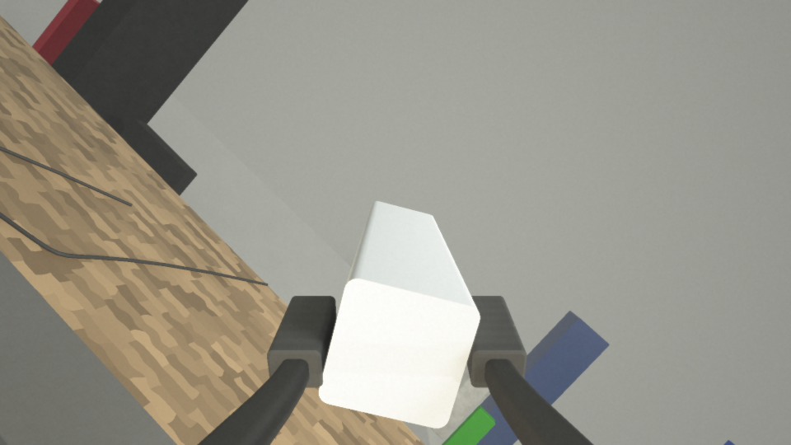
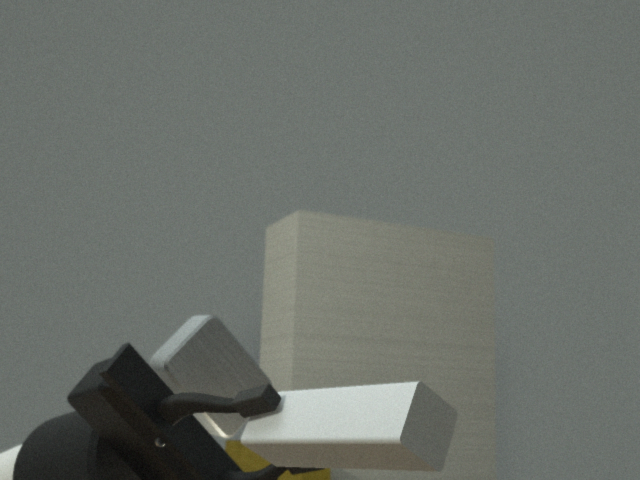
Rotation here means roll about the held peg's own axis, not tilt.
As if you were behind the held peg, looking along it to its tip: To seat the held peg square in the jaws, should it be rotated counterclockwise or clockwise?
Counterclockwise
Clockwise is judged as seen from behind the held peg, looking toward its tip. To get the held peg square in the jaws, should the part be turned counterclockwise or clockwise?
Counterclockwise
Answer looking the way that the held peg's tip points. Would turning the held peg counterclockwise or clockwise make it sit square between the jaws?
Counterclockwise
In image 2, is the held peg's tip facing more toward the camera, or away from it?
Toward
